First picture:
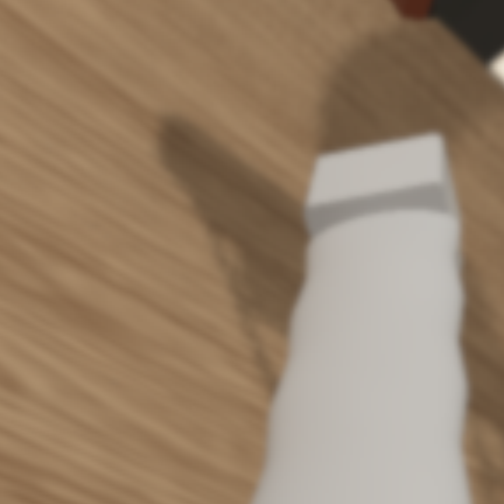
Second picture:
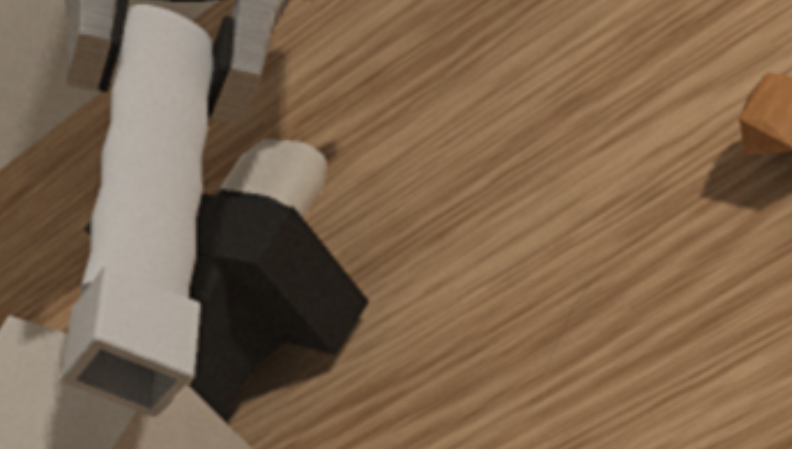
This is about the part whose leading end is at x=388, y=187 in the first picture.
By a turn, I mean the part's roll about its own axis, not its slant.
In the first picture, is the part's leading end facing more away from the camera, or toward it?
Away

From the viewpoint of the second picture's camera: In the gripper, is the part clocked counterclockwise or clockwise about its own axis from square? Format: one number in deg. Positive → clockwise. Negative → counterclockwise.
+13

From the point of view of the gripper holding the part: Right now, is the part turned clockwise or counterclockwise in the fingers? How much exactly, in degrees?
Counterclockwise, 13°
